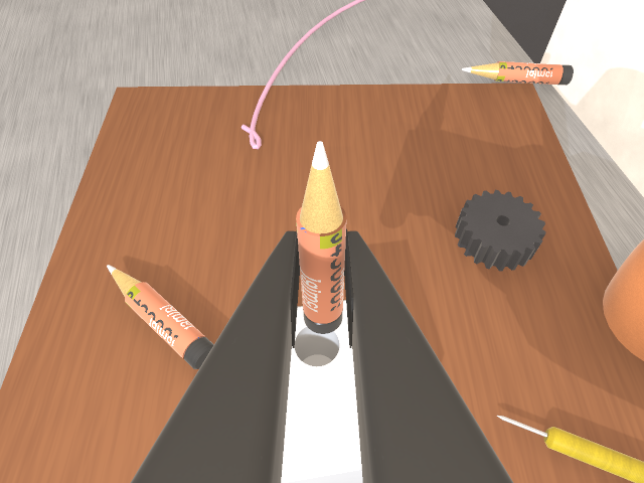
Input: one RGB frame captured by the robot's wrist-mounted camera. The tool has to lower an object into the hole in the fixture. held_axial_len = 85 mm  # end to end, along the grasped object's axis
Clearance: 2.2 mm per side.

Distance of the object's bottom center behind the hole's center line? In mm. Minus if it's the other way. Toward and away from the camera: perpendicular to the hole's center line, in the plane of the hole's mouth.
0.1
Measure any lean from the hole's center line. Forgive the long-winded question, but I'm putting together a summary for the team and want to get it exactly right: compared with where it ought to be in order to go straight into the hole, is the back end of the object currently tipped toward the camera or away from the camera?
Away
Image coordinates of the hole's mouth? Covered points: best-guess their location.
[317, 344]
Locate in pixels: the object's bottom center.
[323, 318]
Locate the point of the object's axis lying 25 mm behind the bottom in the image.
[322, 280]
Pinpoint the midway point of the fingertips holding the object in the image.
[322, 251]
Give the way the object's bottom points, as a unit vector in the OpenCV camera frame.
[0.01, 0.65, 0.76]
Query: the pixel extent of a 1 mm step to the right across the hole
2.3
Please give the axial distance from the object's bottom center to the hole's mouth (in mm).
25.2
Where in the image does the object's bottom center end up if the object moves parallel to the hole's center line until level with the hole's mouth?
[323, 344]
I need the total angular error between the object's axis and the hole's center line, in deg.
4
